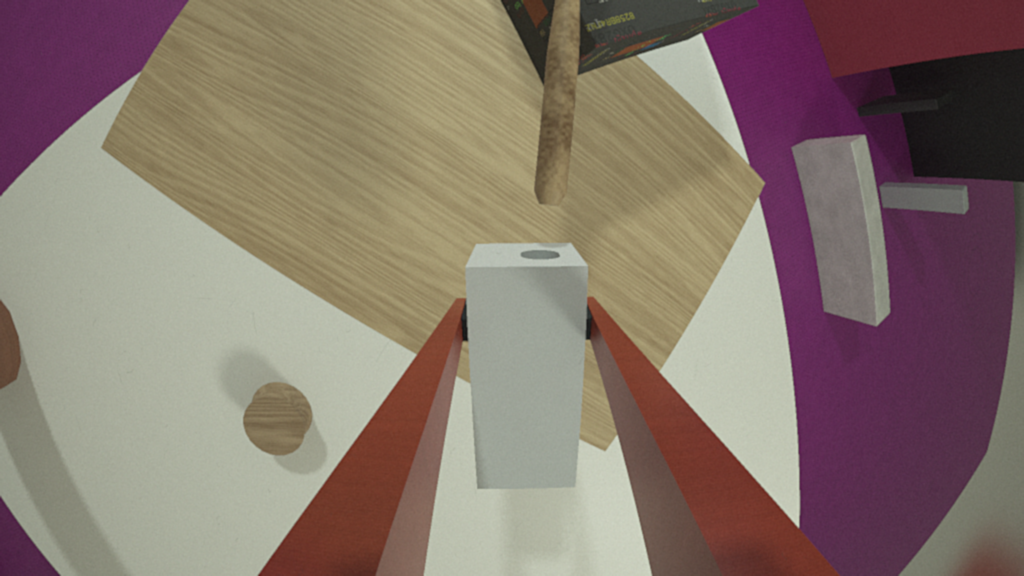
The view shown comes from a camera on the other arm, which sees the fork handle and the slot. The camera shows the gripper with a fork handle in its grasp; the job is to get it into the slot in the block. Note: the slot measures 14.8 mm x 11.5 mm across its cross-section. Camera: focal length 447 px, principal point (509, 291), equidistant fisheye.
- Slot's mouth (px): (540, 254)
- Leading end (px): (548, 205)
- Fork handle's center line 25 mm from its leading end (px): (556, 124)
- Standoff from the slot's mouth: 14.2 mm
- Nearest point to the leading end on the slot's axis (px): (540, 206)
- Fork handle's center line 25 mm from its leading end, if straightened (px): (548, 122)
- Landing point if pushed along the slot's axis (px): (548, 251)

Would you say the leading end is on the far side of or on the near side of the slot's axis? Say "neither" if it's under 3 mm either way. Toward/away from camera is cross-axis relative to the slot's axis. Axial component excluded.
Far side

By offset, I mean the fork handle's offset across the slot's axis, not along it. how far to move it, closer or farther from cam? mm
closer, 4.9 mm

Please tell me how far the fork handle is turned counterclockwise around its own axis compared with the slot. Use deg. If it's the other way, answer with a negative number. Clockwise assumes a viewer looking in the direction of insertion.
4

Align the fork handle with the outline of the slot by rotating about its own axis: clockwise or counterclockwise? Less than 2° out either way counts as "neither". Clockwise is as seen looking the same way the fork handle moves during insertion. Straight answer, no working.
Clockwise

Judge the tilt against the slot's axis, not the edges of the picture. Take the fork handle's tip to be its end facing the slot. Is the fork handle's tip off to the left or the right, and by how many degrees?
The left, 6°

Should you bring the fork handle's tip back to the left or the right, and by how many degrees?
The right, 6°

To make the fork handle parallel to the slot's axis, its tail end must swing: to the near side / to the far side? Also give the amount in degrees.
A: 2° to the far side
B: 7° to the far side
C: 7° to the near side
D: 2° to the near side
C

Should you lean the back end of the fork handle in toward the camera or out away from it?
toward

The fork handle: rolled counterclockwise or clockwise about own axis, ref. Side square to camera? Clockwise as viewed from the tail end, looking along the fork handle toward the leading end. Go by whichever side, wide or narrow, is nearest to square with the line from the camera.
Counterclockwise
